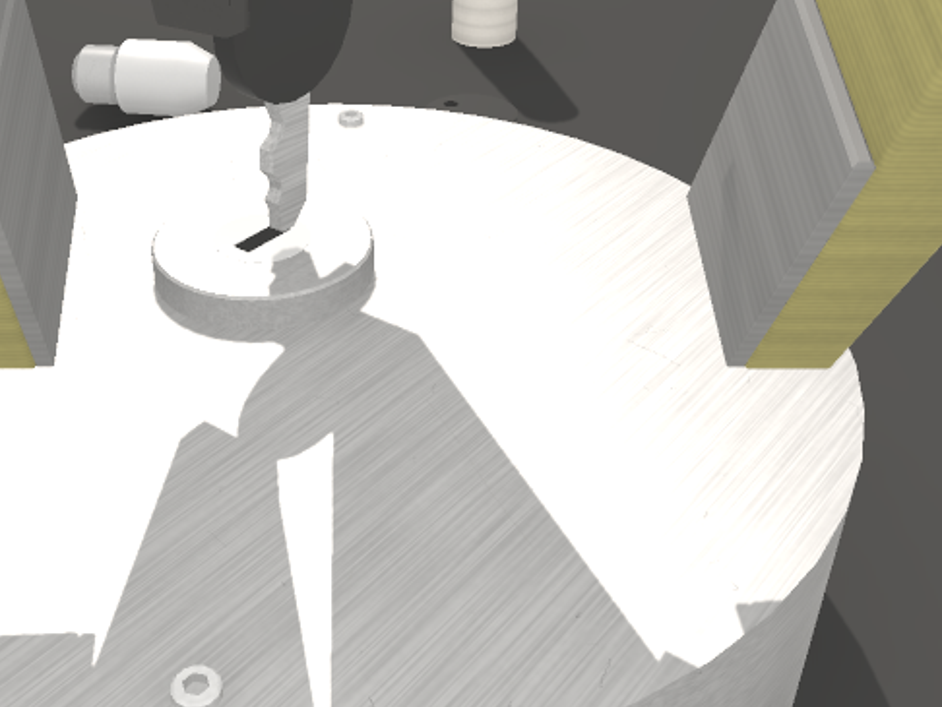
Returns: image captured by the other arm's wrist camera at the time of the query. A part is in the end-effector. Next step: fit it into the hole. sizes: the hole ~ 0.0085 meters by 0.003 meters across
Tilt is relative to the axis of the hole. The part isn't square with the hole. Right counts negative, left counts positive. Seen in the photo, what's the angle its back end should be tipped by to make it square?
4°
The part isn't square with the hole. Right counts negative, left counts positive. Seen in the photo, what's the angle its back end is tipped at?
-4°
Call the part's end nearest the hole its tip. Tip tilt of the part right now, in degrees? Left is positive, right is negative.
+4°
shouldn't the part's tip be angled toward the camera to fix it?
no
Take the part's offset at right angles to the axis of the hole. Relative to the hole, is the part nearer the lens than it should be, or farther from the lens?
Nearer
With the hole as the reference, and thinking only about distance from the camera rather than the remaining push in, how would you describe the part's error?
Closer to the camera than the target
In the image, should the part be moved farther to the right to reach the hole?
No
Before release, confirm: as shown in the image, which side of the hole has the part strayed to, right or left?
Right
